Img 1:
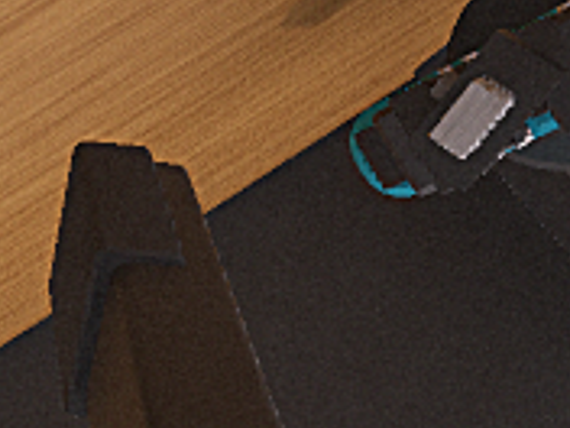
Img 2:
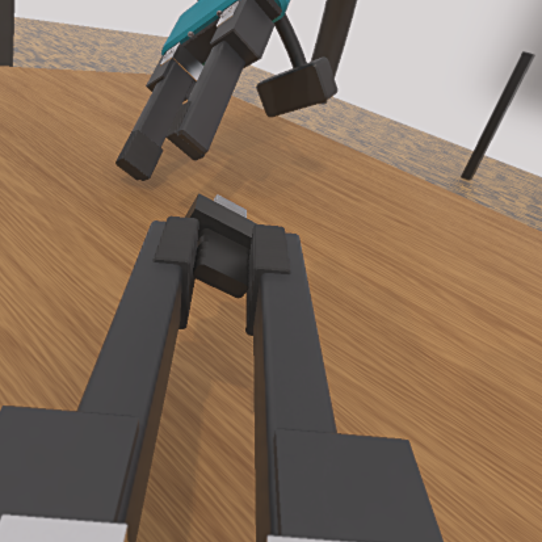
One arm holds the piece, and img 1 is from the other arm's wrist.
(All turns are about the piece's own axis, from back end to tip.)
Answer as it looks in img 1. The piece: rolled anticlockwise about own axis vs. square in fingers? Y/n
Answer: yes
